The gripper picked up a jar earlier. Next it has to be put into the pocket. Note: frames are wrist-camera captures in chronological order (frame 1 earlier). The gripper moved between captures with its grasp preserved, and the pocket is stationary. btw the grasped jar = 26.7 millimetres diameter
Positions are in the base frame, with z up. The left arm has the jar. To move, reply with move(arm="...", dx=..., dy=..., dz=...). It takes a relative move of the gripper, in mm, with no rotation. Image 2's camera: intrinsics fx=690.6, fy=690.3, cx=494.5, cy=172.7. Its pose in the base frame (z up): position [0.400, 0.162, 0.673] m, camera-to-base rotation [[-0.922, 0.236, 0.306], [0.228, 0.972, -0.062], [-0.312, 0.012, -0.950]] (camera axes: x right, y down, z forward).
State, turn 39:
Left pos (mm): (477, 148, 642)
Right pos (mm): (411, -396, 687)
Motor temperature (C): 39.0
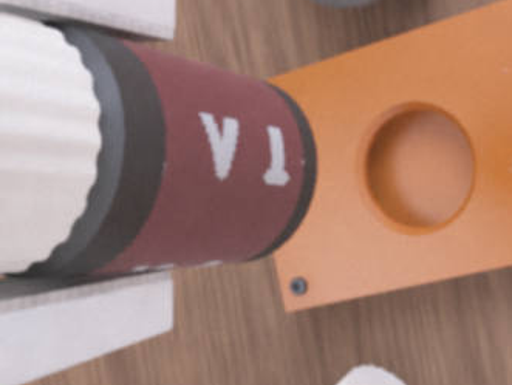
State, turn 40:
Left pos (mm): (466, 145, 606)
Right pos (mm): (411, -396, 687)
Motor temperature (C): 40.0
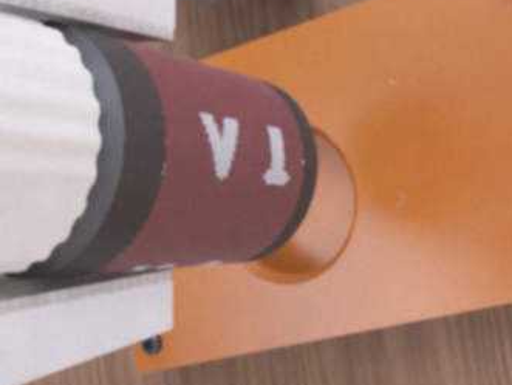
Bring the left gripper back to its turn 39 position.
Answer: move(arm="left", dx=11, dy=3, dz=36)
